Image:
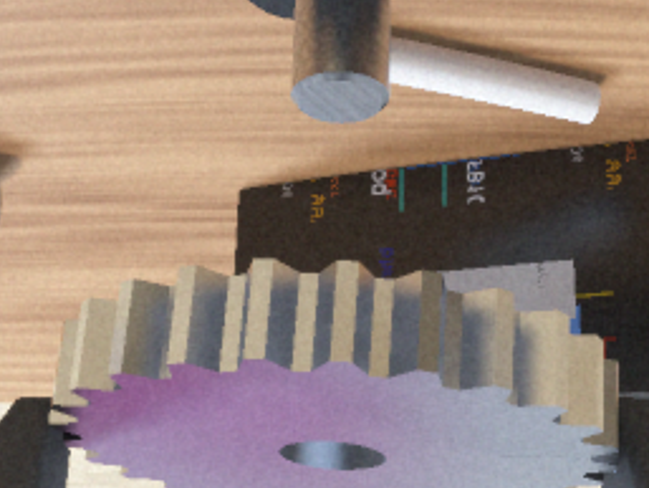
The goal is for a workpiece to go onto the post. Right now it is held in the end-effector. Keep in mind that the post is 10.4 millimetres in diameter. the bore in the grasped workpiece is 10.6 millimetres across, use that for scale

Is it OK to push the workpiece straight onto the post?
Not yet. Swing the workpiece's rear end 3° right, pivoting on its leading end. Shift the workpiece 0.5 mm left and 5.4 mm to the near side. Then slide it straight on.
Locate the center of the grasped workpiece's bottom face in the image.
[338, 375]
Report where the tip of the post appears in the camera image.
[340, 102]
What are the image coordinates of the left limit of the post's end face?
[297, 101]
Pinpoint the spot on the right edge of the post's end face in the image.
[382, 103]
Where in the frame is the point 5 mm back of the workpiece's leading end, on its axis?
[335, 422]
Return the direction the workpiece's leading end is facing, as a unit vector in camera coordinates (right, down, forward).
[0.08, -0.96, 0.26]
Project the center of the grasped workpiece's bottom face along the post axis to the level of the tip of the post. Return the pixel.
[344, 127]
